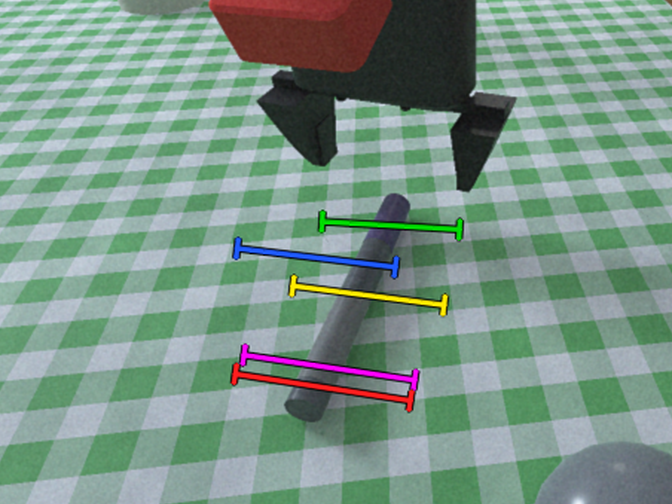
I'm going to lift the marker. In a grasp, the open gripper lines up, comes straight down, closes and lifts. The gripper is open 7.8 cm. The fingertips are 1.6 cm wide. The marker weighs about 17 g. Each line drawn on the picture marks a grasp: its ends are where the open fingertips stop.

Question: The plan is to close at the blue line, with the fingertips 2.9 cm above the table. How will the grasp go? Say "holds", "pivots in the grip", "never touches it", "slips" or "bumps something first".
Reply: never touches it
